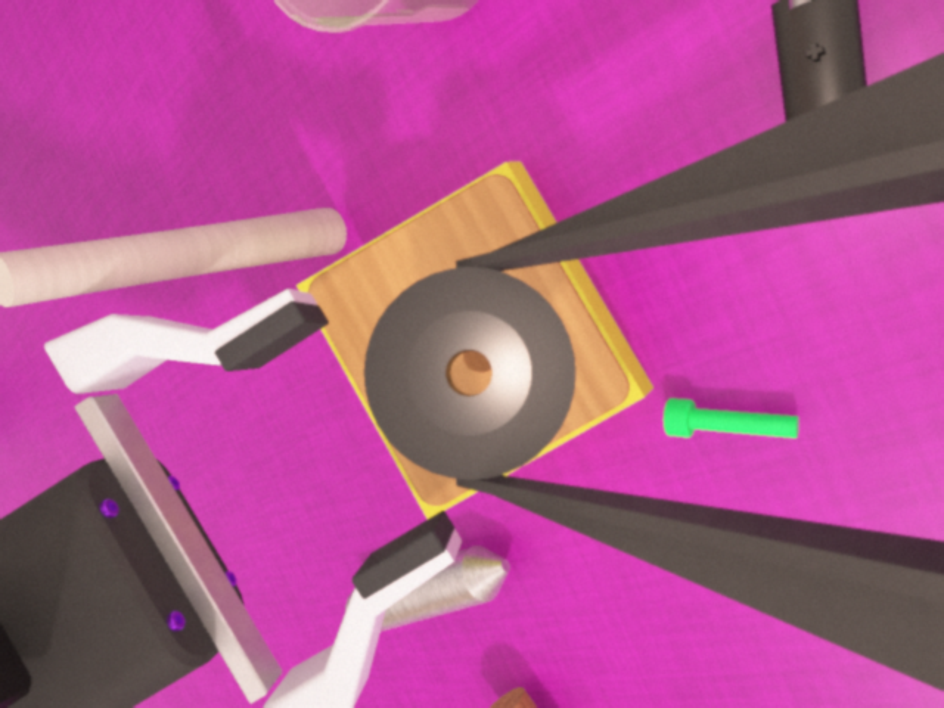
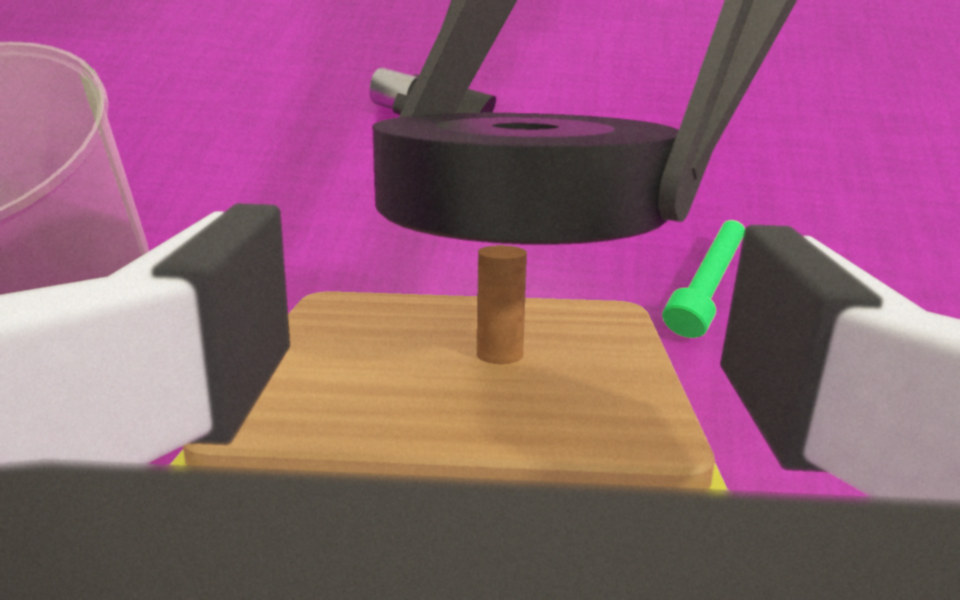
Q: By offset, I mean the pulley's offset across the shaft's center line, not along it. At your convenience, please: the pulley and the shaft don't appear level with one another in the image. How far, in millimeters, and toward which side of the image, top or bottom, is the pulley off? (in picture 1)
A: Toward the bottom, 5 mm

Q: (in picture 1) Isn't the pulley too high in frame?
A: No

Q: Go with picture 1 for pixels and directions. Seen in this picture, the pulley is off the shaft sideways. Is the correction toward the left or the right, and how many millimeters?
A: Toward the right, 2 mm

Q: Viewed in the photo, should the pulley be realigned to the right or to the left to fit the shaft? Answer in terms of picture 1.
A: Right

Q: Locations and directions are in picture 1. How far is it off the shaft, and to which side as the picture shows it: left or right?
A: 2 mm to the left
